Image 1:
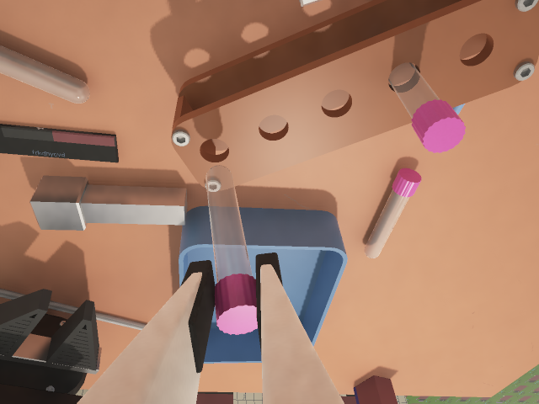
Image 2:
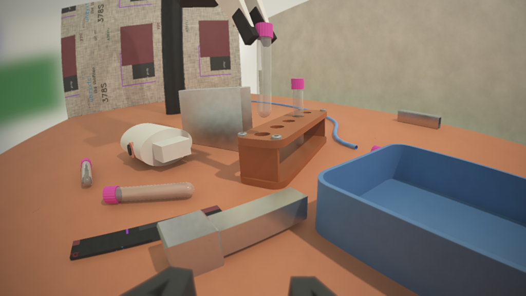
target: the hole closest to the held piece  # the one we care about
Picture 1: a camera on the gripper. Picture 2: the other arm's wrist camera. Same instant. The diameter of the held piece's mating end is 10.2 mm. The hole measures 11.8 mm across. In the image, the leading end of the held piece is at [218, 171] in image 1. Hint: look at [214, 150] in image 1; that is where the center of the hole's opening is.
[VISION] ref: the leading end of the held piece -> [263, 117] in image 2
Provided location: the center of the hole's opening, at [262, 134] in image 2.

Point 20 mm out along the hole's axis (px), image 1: [213, 182]
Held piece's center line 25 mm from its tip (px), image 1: [224, 213]
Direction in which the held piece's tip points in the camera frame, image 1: [-0.19, -0.63, 0.75]
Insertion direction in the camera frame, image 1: [-0.08, -0.68, 0.73]
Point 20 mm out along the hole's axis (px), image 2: [260, 106]
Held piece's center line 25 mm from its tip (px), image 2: [263, 82]
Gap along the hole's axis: 12.1 mm
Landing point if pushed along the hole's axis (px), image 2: [264, 133]
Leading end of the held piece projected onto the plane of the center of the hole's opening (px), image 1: [218, 152]
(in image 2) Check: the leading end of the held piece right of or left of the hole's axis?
Right
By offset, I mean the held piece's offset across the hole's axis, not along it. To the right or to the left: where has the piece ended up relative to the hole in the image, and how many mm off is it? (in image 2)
To the right, 1.8 mm
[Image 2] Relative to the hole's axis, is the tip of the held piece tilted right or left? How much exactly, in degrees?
Left, 2.8°
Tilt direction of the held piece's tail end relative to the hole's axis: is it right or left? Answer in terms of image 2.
Right
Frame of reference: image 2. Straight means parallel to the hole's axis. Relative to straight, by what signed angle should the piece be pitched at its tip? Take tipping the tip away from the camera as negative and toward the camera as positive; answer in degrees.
-6.6°
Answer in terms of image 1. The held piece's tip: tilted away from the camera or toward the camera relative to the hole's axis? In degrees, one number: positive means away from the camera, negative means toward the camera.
4.0
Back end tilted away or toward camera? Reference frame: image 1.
toward
